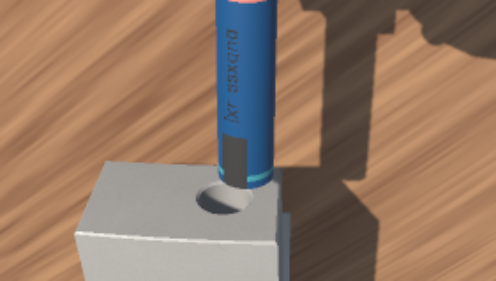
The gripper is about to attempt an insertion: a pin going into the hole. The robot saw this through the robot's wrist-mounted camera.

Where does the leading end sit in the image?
(246, 173)

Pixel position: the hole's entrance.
(224, 196)

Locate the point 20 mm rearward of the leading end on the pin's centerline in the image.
(246, 76)

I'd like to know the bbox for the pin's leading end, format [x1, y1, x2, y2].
[218, 158, 273, 189]

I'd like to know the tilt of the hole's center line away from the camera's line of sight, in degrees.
53°

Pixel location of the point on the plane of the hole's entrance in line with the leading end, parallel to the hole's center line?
(248, 216)

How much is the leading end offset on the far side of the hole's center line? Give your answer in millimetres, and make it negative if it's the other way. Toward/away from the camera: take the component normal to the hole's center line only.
-6.8

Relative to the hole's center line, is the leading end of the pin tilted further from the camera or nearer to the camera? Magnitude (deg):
Nearer, 1°

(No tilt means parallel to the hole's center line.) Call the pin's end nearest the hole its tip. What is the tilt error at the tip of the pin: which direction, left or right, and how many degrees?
Left, 2°

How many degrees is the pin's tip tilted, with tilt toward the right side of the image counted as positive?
-2°

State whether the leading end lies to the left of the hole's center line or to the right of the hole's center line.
Right

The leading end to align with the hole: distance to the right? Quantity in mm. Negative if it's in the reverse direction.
-4.4

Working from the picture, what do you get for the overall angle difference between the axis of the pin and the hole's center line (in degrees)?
2°
